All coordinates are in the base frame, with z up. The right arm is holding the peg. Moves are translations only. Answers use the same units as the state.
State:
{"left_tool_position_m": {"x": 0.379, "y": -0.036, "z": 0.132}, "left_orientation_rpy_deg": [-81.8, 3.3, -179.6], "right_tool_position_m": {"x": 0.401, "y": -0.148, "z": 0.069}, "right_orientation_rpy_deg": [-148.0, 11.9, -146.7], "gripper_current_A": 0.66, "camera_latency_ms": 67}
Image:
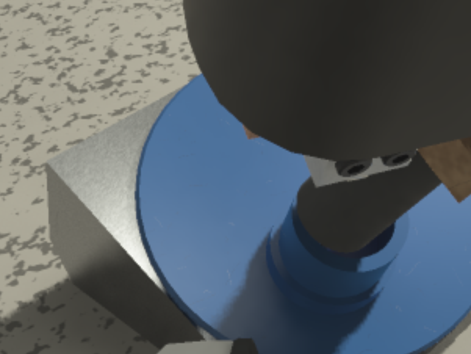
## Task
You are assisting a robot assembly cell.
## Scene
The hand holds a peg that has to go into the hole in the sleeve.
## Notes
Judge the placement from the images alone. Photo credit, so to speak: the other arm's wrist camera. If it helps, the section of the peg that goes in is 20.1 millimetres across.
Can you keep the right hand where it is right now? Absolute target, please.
{"x": 0.401, "y": -0.148, "z": 0.069}
